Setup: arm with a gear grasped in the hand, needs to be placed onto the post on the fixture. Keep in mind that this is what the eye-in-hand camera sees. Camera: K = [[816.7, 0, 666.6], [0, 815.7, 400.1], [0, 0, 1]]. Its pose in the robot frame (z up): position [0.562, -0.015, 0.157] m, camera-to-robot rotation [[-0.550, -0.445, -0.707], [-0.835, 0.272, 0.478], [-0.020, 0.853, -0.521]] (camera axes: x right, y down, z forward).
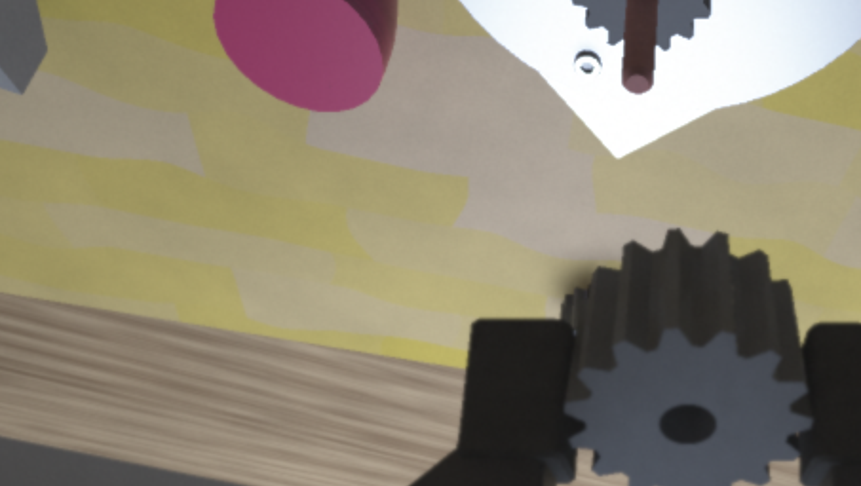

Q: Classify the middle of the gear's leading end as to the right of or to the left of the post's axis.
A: Right
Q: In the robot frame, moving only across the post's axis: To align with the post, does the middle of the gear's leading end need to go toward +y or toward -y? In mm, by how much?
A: 8 mm +y
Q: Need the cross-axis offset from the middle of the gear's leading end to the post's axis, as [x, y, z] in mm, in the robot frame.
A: [0.9, 8.5, 0.0]
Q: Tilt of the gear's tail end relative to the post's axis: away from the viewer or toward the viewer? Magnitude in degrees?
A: 14.7° toward
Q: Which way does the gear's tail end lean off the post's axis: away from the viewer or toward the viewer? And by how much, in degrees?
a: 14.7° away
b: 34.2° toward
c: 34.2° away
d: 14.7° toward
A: d
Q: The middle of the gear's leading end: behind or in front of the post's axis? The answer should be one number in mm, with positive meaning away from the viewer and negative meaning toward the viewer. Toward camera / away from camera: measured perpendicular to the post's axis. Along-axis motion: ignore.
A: -4
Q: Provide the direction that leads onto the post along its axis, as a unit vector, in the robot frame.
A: [0.00, 0.00, -1.00]
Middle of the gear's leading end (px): [687, 321]
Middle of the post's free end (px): [637, 84]
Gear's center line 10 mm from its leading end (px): [687, 381]
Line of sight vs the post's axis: 37.5°
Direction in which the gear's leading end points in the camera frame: [0.02, -0.69, 0.72]
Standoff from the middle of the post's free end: 46 mm
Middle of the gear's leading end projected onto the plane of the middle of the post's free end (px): [690, 61]
